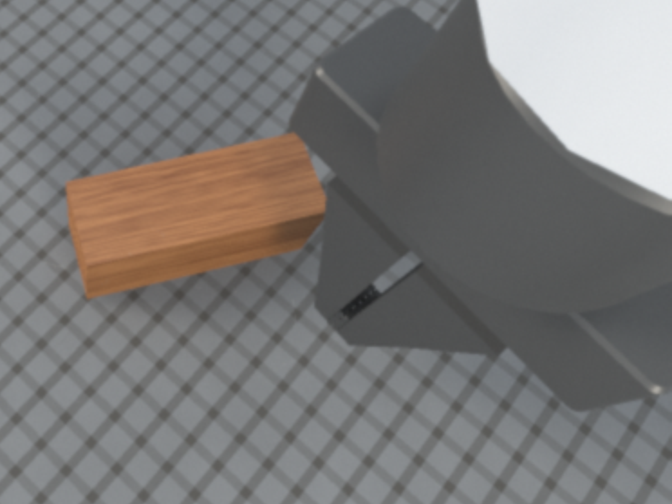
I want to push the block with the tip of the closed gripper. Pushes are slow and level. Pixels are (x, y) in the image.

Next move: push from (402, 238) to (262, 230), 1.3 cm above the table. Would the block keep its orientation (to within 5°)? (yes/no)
yes
